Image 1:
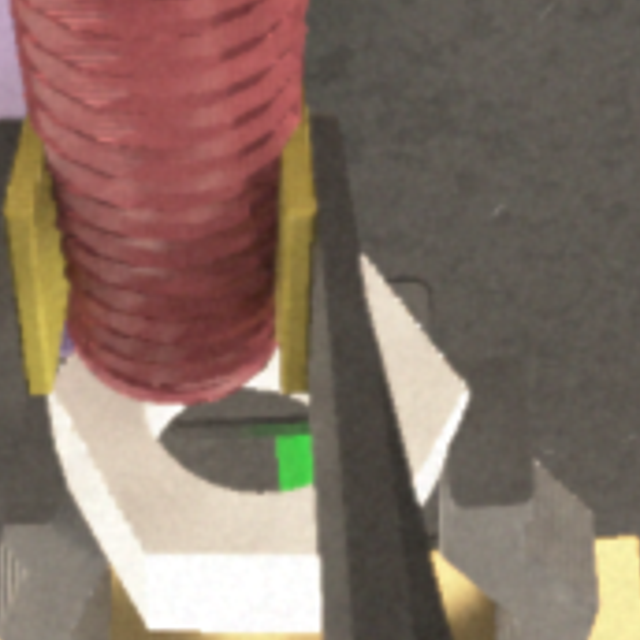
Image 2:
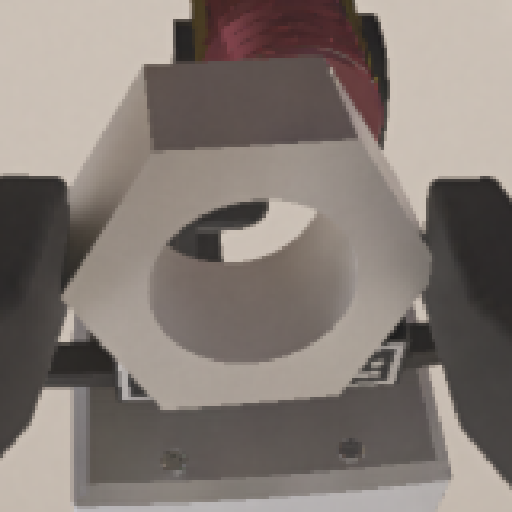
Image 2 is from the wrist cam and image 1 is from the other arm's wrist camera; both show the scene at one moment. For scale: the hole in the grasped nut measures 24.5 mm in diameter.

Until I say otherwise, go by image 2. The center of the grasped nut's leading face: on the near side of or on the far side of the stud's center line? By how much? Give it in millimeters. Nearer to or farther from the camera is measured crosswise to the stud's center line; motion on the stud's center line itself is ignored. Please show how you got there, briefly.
Leading end at (232, 189), stud at (297, 128)
Gap along the axis ≈ 3.0 mm
Pushed straight on, it lands at (230, 176)
Its miss has a component of 34.1 px to the far side
Scale that way ≈ 6.3 px/mm
Offset = 34.1 / 6.3 = 5.4 mm
Final answer: 5.4 mm to the far side

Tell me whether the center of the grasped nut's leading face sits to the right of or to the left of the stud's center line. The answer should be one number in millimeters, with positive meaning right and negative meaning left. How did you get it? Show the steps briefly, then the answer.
Leading end at (232, 189), stud at (297, 128)
Gap along the axis ≈ 3.0 mm
Pushed straight on, it lands at (230, 176)
Its miss has a component of 75.1 px left
Scale that way ≈ 7.61 px/mm
Offset = 75.1 / 7.61 = 9.9 mm
Final answer: -9.9

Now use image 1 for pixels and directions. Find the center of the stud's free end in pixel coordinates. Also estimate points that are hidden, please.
(177, 315)

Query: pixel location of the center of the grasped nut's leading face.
(259, 388)

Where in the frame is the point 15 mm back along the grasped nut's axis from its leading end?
(252, 455)

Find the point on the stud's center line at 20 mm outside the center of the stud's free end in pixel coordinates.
(182, 411)

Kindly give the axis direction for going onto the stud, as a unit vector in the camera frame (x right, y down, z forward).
[-0.06, -0.65, -0.76]

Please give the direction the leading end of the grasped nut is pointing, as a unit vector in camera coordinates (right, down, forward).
[-0.02, -0.64, -0.77]

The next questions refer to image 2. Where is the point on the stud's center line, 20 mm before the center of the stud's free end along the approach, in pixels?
(321, 218)

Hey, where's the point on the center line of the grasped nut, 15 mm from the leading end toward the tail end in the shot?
(248, 258)

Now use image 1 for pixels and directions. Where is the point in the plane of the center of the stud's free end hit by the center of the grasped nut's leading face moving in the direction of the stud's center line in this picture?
(260, 373)
